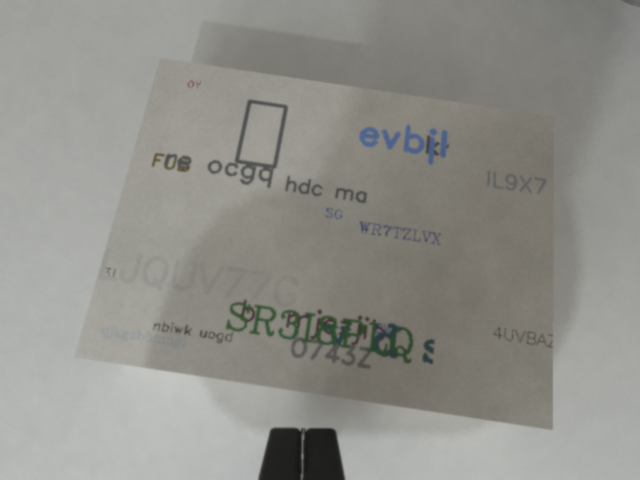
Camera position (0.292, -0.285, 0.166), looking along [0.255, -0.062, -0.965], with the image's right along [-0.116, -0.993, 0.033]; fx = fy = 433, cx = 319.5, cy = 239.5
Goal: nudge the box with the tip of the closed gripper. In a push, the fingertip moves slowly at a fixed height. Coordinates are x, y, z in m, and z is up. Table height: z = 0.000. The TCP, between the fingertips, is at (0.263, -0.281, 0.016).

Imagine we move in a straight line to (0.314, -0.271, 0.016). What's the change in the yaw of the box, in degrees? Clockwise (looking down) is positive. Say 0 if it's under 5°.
17

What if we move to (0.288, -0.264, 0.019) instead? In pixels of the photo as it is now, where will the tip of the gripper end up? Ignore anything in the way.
(241, 378)

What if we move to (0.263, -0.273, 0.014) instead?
(276, 455)
